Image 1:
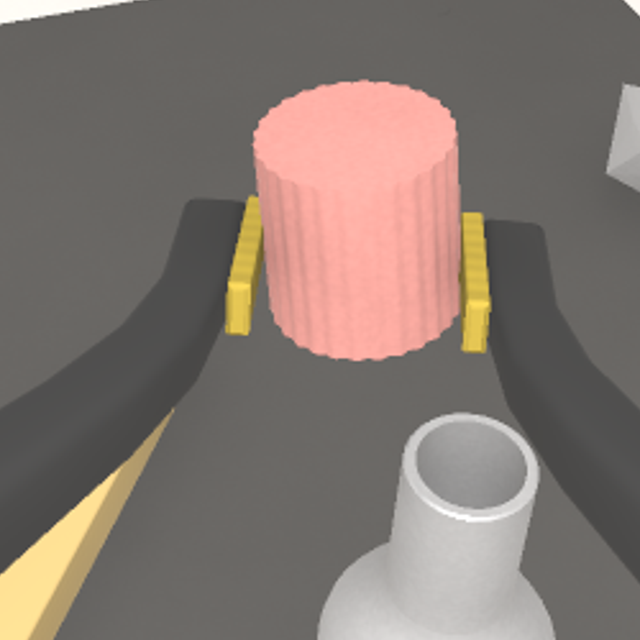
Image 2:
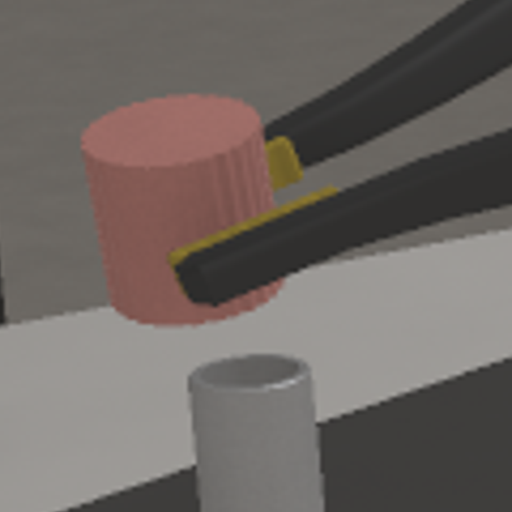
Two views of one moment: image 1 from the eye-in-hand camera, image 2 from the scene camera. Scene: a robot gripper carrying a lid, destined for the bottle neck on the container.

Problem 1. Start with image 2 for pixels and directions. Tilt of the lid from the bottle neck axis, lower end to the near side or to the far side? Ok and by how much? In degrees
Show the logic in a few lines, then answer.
If it were straight, the lid would be seen about 74° from end-on
It's seen about 65° from end-on
Its tail end leans 74 - 65 = 9° to the near side, so its lower end points to the far side
=> far side, 9°
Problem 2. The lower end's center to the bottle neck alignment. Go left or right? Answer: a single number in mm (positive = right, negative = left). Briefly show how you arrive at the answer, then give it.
Lower end at (198,287), bottle neck at (249,371)
Gap along the axis ≈ 15.0 mm
Pushed straight on, it lands at (210,410)
Its miss has a component of 42.7 px left
Scale that way ≈ 8.84 px/mm
Offset = 42.7 / 8.84 = 4.8 mm
=> 4.8
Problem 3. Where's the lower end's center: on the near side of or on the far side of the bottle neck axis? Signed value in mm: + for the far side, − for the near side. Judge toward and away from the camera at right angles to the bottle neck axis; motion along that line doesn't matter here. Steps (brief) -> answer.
Image 2: lower end at (198,287), bottle neck at (249,371)
Image 1: lower end at (366,297), bottle neck at (471,463)
Let g be the gap along the axis, d the offset away from image 2's camera, and s the offset to the right in image 2
s ≈ -4.8 mm
In image 2 it looks 10.2 mm out along the axis: 0.96 g + 0.3 d = 10.2
In image 1 it looks -13.7 mm across the axis (right is positive): 1.0 d - 0.05 s = -13.7
Solving: g = 15.0 mm, d = -13.9 mm
=> -13.9
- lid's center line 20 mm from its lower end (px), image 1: (354,133)
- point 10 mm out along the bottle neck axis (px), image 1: (483,398)
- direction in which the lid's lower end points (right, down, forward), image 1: [0.06, 0.86, 0.51]
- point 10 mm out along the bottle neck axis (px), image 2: (241,291)
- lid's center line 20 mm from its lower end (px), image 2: (170,130)
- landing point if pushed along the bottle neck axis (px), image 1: (354,397)
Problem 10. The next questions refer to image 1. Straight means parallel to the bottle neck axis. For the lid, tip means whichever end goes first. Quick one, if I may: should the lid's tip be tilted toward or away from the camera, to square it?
Away
